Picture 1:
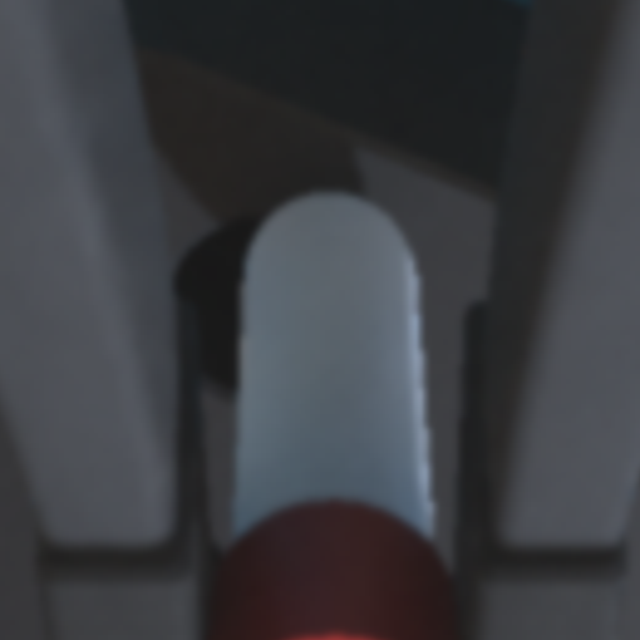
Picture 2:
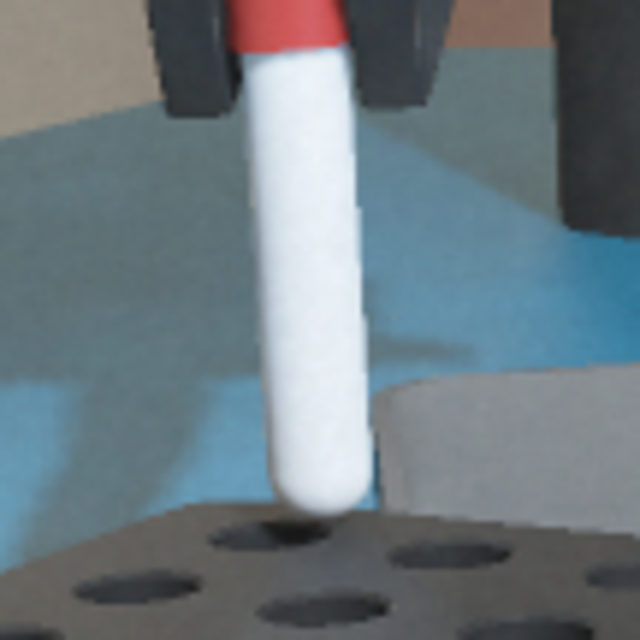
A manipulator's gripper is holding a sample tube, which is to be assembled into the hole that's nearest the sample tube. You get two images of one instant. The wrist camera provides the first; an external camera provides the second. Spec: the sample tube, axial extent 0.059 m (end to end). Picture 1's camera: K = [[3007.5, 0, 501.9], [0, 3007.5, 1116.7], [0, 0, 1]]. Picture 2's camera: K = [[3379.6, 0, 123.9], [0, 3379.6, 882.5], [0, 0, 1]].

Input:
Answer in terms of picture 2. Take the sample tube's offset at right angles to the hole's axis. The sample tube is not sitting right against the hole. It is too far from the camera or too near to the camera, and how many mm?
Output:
Too far from the camera, by 3.2 mm.
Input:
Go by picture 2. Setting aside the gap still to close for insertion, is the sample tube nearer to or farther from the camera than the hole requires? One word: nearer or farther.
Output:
farther
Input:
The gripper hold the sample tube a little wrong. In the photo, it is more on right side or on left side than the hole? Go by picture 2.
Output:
Right side
